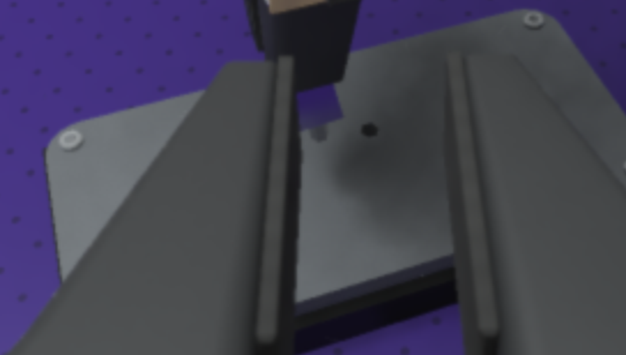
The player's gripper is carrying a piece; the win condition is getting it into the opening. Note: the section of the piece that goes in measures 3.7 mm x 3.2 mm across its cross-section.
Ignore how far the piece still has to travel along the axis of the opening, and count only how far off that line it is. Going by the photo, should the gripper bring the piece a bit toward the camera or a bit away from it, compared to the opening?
A bit away from the camera, 10.4 mm.
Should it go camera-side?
No.
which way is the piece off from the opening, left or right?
left
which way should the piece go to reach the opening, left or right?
right
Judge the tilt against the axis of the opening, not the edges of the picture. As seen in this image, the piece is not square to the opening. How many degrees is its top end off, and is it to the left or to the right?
4.5 degrees, to the left
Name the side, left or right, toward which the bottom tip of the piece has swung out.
right
